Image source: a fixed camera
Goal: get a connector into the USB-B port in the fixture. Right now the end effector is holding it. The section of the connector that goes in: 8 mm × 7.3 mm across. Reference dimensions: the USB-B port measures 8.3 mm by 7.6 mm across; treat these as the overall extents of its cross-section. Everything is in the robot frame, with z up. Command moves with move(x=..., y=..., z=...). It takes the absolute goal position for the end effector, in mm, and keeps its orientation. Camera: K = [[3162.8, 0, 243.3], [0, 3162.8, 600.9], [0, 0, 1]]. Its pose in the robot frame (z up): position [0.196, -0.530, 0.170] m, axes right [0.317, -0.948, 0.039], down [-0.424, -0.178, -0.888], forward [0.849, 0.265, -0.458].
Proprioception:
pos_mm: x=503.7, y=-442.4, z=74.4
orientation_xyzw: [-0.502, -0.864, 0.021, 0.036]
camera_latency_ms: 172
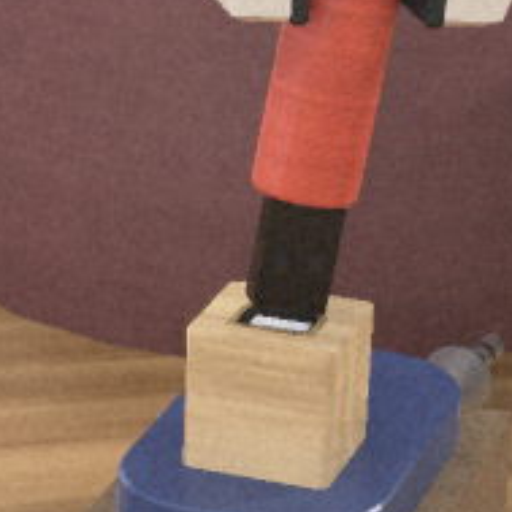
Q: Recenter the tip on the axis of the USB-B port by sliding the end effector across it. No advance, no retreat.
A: move(x=509.6, y=-440.7, z=74.4)
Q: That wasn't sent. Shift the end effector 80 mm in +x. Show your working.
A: Now at x=503.7, y=-442.4, z=74.4
Move by x=80.0, y=0.0, z=0.0
x: 503.7 + 80.0 = 583.7
y: -442.4 + 0.0 = -442.4
z: 74.4 + 0.0 = 74.4
Final answer: move(x=583.7, y=-442.4, z=74.4)
